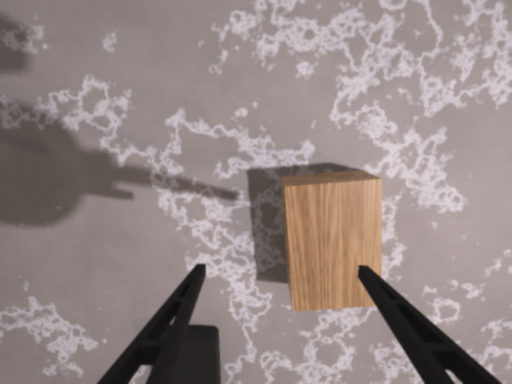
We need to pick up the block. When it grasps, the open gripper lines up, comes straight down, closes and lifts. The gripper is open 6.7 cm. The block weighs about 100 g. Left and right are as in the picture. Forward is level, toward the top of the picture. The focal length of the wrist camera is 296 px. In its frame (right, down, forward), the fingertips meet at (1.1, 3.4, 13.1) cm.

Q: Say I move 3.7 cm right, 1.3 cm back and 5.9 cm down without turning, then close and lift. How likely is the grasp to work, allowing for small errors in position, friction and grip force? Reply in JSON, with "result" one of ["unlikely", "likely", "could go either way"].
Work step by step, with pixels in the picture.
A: Open fingertips: (279, 244) and (384, 245)
Their height above the table: 2.9 cm
Way in: clear.
The fingers overlap it by 0.6 cm from their tips.
Width at the pads: 5.7 cm
Once gripped, the pads press on it about 5° from head-on.
Weight: about 100 g
Center of mass: (328, 238), 0.0 cm horizontally from the middle of where it's gripped
The pads can hold that.
Answer: {"result": "likely"}
